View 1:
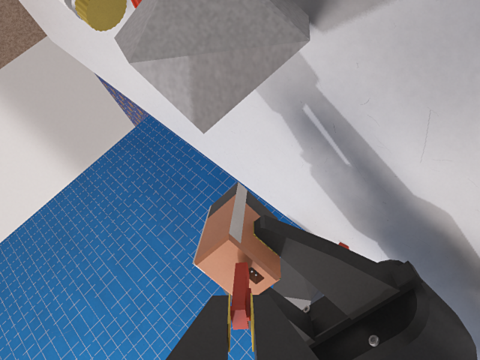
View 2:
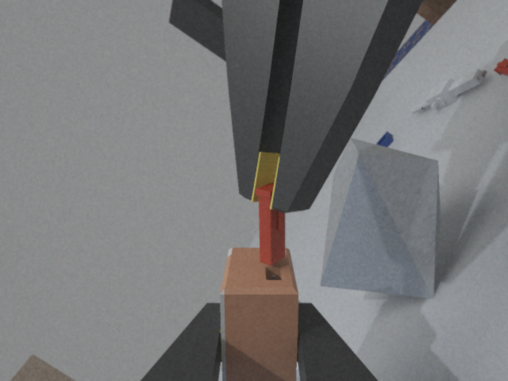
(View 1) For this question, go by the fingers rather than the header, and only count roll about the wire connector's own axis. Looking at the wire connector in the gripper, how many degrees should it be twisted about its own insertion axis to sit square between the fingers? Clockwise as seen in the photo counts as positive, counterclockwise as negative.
7°
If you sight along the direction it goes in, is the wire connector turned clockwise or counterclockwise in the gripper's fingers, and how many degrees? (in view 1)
Counterclockwise, 7 degrees
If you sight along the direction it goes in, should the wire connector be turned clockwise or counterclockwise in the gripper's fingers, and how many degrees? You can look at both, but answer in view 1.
Clockwise, 7 degrees
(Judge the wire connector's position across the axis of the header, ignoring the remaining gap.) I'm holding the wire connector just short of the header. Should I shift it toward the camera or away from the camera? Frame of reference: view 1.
I should shift it away from the camera.
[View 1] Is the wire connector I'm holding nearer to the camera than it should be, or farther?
It's nearer than it should be.
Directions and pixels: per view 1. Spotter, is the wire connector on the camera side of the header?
Yes
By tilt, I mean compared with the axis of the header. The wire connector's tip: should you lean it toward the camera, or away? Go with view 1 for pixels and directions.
away
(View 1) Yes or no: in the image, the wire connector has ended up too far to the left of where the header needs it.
Yes
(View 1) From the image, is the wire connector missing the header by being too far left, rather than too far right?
Yes
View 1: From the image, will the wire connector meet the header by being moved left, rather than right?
No
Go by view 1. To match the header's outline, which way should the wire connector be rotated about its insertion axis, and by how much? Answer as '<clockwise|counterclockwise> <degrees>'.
counterclockwise 38
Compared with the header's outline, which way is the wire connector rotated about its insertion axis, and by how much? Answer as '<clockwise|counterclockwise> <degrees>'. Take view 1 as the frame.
clockwise 38
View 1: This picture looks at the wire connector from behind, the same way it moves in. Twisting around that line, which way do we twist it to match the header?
Counterclockwise.
